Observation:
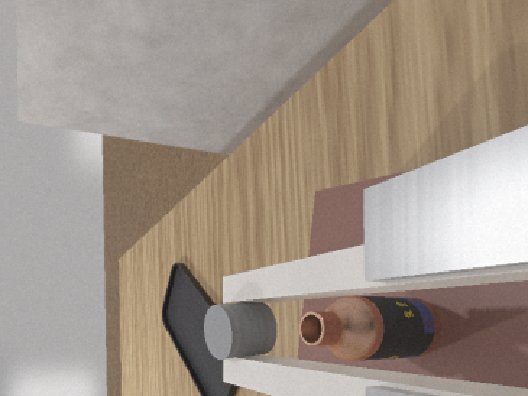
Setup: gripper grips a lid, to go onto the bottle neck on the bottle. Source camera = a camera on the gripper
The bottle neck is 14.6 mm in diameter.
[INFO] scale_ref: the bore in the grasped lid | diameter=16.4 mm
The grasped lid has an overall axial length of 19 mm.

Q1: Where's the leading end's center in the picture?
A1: (260, 327)

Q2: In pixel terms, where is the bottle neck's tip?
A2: (311, 328)

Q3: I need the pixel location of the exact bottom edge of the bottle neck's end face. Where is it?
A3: (311, 346)

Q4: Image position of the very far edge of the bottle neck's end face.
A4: (298, 328)

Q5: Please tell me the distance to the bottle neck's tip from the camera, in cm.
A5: 17.0 cm

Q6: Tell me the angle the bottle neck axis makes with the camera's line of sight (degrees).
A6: 48

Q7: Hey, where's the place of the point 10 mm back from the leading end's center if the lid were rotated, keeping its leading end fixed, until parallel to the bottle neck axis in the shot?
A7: (238, 327)

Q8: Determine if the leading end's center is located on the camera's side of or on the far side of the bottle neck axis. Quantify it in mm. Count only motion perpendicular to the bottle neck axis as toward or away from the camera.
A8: 0.4 mm to the far side

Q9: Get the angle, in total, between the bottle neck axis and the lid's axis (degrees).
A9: 5
